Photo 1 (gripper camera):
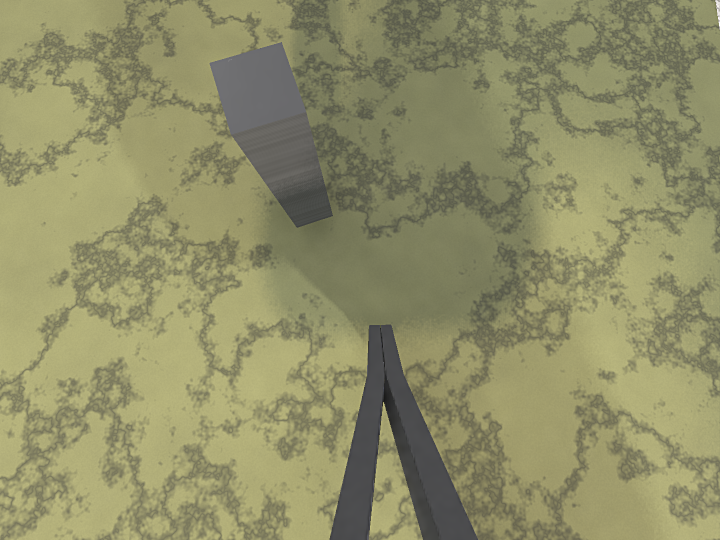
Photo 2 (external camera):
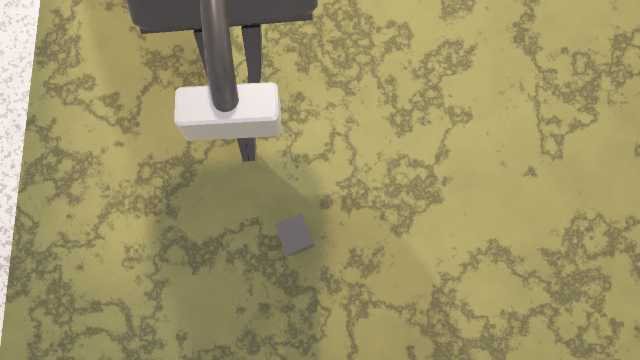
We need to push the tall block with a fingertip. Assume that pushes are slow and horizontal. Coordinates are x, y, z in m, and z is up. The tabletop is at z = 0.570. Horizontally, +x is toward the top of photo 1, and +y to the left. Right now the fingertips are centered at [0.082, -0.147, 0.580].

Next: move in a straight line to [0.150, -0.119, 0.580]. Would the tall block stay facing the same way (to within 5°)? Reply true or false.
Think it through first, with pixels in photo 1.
The push goes from [379, 340] to [322, 201].
In photo 1, it goes mostly up.
The center of mass is at [291, 164]. Projected to the push's height, it's at [305, 195].
The push's line passes right of the center of mass.
Pushing up, right of the center of mass, turns it counterclockwise.
Answer: false

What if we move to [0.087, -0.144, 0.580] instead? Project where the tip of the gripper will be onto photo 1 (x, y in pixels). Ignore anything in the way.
[372, 328]

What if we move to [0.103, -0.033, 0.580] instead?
[140, 294]

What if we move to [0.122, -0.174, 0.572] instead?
[429, 260]

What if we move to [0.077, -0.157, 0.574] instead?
[400, 348]

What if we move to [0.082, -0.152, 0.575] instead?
[389, 339]

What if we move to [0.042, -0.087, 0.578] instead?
[247, 429]
